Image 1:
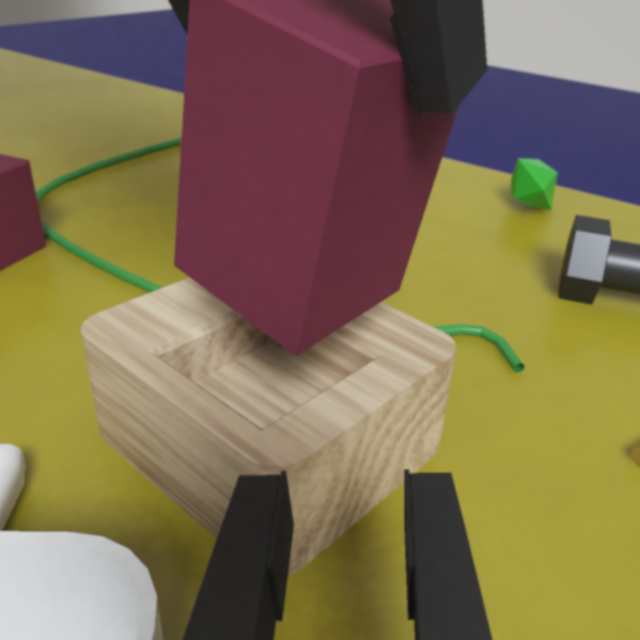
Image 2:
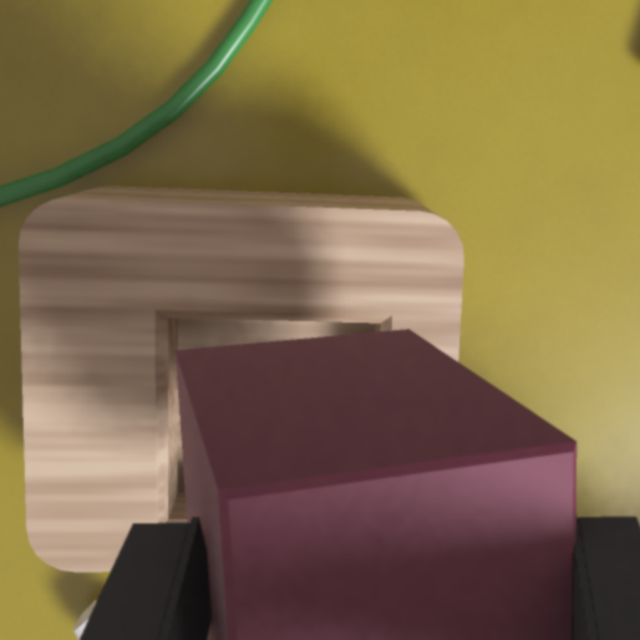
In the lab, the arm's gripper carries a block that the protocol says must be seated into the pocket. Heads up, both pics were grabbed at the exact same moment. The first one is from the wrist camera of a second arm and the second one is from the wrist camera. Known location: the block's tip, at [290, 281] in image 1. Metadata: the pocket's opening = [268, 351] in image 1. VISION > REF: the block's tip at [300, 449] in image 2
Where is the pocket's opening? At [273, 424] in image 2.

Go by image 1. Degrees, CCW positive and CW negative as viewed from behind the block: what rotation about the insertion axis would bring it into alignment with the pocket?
-4°
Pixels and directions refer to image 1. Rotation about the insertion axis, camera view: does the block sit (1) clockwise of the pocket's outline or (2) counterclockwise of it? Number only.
2
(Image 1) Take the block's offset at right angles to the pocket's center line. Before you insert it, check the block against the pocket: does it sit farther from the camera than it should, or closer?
Closer
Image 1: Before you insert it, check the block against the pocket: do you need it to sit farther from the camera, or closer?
Farther
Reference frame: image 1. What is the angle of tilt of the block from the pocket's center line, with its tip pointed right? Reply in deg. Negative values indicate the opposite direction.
-8
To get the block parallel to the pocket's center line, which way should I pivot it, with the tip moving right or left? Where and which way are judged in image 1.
Right
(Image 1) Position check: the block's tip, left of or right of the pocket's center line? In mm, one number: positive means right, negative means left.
5.6
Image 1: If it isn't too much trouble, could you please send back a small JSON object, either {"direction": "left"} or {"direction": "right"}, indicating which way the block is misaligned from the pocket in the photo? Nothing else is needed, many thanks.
{"direction": "right"}
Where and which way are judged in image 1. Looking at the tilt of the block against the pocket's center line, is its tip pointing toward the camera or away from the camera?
Away
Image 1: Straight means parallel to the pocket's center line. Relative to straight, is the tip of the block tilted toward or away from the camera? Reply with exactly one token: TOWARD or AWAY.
AWAY
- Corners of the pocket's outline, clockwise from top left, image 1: [157, 349], [272, 297], [375, 352], [262, 422]
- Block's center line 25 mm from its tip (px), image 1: [308, 190]
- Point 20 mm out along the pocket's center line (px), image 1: [267, 283]
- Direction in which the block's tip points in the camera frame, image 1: [-0.23, 0.76, 0.61]
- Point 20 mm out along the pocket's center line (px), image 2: [268, 461]
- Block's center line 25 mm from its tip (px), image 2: [334, 505]
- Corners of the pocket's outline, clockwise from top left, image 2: [166, 320], [381, 325], [373, 523], [166, 523]
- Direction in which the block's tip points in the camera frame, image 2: [-0.31, -0.17, 0.93]
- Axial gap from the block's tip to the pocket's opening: 21.8 mm
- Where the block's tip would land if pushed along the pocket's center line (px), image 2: [301, 411]
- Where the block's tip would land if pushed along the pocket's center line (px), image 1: [289, 355]
